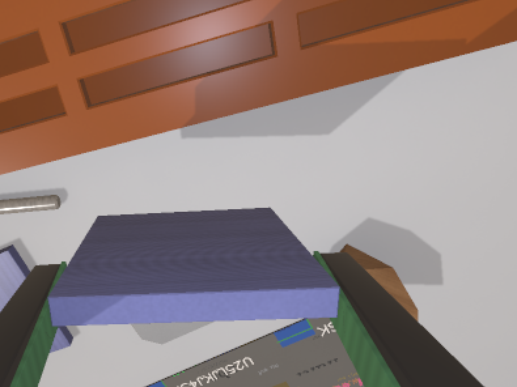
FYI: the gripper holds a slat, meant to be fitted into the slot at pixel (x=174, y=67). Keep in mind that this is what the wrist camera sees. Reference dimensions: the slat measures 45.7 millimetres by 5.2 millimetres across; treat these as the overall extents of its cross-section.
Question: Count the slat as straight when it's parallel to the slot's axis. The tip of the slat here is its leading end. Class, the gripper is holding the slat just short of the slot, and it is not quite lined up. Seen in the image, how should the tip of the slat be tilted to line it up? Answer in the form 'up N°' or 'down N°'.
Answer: up 7°
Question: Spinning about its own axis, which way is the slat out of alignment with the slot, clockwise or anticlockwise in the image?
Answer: It's out clockwise.
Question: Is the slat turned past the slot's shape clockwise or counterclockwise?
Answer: clockwise
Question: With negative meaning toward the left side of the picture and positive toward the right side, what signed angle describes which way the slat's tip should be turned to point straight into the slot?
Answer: +2°
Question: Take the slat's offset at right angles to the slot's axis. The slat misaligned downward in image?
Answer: Yes
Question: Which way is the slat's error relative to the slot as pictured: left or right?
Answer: Right
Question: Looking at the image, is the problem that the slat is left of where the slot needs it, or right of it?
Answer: It's right of it.
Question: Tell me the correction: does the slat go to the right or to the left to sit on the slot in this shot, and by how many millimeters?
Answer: To the left, 3.8 millimeters
